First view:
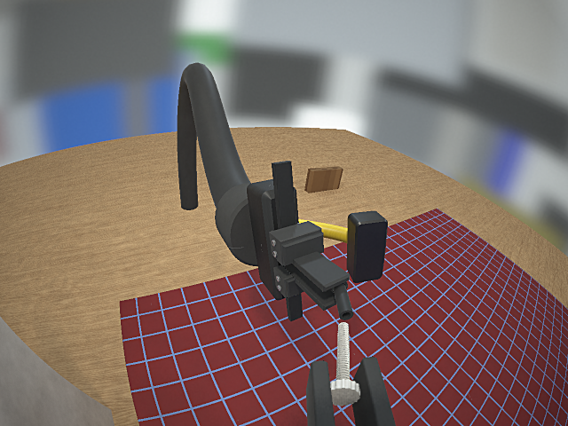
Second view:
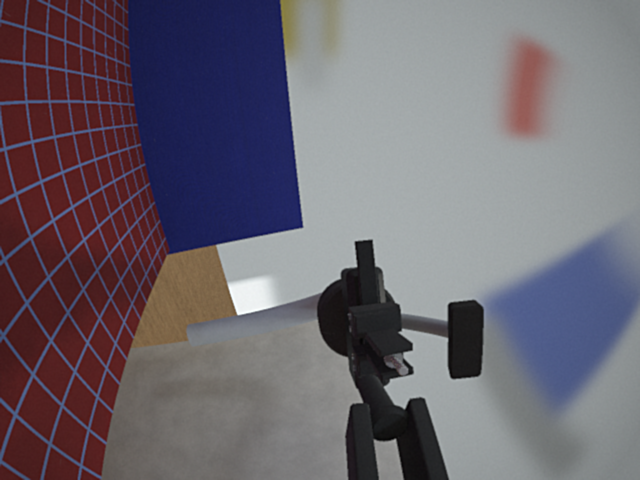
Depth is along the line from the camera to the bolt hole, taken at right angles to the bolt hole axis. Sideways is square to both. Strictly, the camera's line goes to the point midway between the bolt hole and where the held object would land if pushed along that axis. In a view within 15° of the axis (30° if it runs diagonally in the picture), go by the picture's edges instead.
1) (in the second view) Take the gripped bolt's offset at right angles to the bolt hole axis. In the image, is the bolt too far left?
No

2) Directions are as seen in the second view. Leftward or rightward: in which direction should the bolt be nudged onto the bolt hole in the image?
Leftward

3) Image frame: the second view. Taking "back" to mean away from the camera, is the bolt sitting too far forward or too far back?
too far back

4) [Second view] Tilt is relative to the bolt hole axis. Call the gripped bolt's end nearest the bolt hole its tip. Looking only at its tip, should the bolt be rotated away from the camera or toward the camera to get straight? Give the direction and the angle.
Away from the camera, 13.6°

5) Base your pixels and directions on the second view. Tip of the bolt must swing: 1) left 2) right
2

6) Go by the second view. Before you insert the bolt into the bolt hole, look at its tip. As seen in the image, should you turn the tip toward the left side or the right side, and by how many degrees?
The right side, 2.5 degrees

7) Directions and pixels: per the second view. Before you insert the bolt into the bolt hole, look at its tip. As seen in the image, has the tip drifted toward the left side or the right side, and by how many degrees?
The left side, 2.5 degrees
